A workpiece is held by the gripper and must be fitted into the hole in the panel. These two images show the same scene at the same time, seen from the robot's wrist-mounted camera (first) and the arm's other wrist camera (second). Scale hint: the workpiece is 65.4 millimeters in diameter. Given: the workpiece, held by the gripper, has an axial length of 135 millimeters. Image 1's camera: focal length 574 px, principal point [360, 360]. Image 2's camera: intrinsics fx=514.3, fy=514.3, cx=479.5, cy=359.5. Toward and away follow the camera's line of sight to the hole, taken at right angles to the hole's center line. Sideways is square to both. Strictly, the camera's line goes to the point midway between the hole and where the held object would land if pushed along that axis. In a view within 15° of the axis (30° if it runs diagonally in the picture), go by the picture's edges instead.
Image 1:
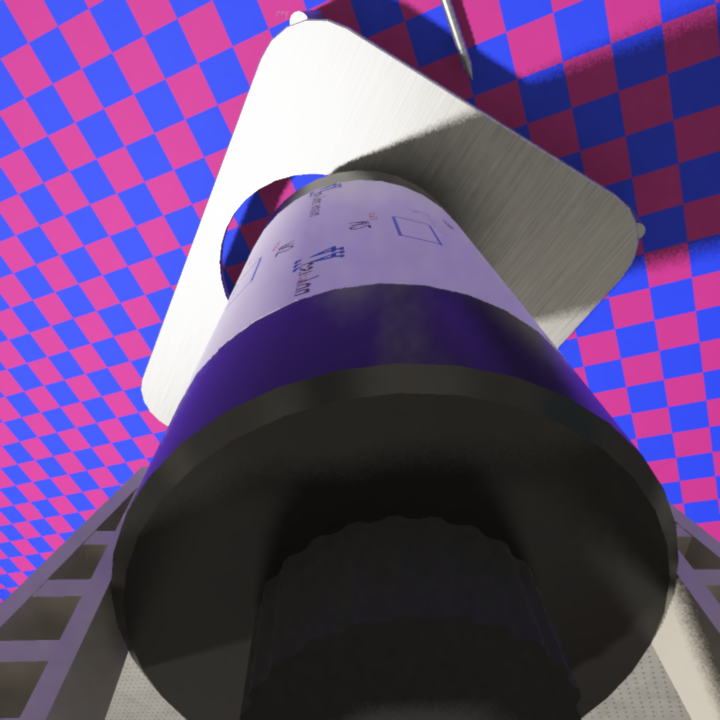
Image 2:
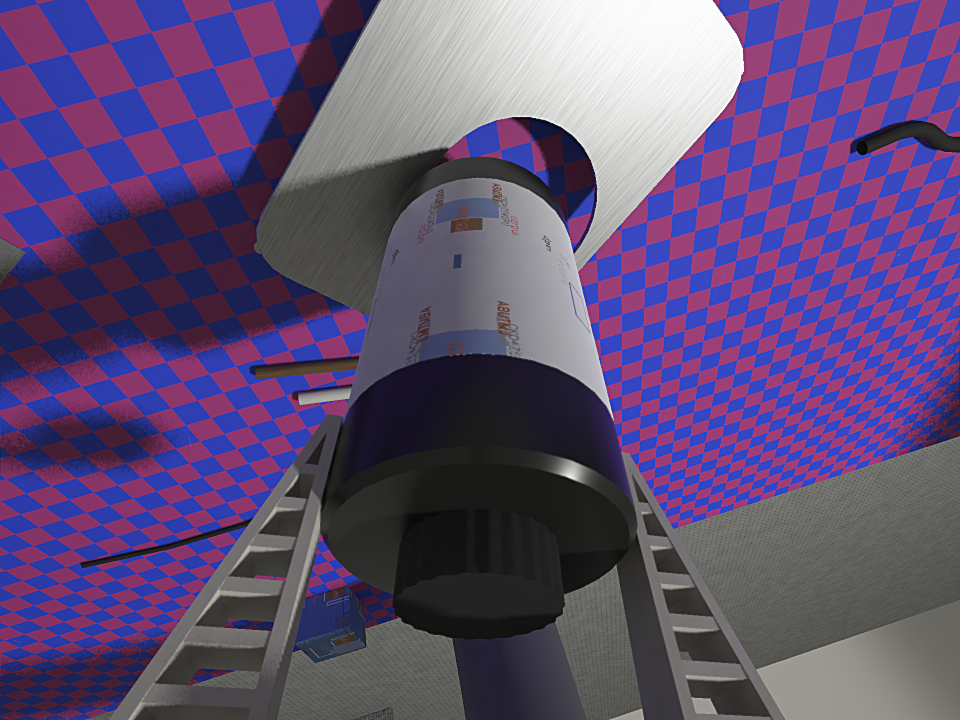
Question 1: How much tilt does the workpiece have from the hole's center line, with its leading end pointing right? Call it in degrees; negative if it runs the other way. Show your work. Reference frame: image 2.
Leading end at [479, 240]
50 mm back along its center line: [479, 324]
If it were straight, that would be at [516, 313]
The difference has a component of 37.4 px left
At about 3.24 px/mm, that's 37.4 / 3.24 = 11.5 mm
Its rear end leans asin(11.5 / 50) = 13° that way, so its leading end points right
Final answer: 13
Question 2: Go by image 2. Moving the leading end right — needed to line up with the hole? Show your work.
Leading end at [479, 240], hole at [511, 213]
Gap along the axis ≈ 10.9 mm
Pushed straight in, it lands at [473, 227]
Its miss has a component of 40.3 px left
Scale that way ≈ 2.56 px/mm
Offset = 40.3 / 2.56 = 15.7 mm
Final answer: yes
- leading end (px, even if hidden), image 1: [360, 280]
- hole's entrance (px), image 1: [322, 283]
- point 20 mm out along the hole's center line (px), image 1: [307, 311]
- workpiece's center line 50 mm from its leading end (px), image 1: [368, 351]
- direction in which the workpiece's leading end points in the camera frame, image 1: [-0.04, -0.45, 0.89]
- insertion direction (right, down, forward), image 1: [0.17, -0.53, 0.83]
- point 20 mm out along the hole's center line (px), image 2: [526, 236]
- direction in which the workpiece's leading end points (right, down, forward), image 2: [0.00, -0.69, 0.72]
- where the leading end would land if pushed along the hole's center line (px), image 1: [366, 266]
